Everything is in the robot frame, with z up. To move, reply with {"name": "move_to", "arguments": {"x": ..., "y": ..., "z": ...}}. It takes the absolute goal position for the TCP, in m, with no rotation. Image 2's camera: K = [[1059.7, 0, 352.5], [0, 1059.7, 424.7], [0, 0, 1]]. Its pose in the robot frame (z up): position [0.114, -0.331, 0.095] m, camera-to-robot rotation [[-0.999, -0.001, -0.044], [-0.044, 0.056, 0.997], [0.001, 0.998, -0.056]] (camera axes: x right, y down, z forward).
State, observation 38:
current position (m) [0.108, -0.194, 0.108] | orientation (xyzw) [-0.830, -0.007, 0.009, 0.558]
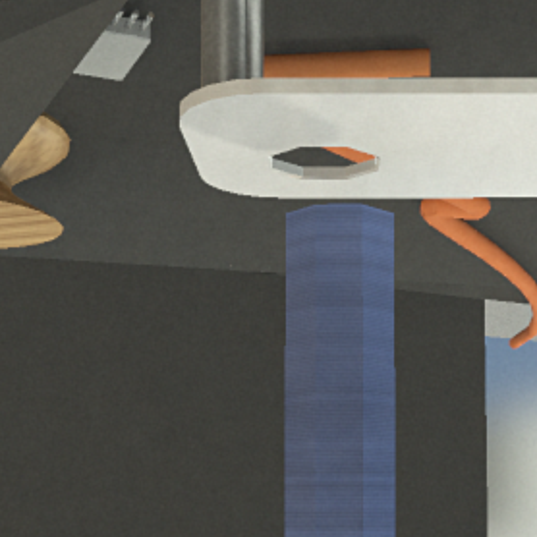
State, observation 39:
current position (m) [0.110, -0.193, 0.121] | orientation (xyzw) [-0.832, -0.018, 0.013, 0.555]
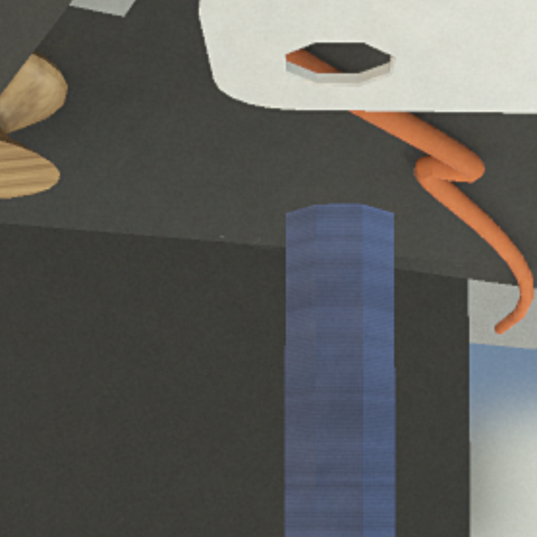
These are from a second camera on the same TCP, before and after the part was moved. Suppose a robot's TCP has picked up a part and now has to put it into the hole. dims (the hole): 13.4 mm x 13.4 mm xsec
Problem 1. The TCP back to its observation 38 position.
{"name": "move_to", "arguments": {"x": 0.108, "y": -0.194, "z": 0.108}}
